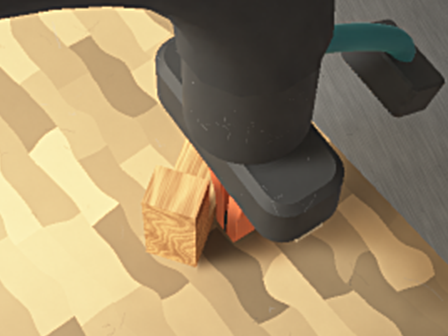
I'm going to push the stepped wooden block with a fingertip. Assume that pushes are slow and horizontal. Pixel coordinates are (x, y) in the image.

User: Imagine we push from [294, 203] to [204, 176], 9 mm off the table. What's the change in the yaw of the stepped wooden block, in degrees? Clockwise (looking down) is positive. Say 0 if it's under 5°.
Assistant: -33
